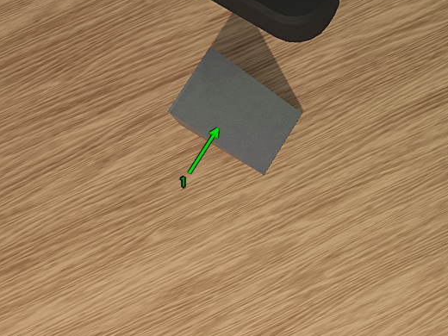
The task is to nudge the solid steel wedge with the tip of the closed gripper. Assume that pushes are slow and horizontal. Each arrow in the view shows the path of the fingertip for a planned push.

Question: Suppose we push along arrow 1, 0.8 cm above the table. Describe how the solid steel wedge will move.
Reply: It slides along with almost no turn.
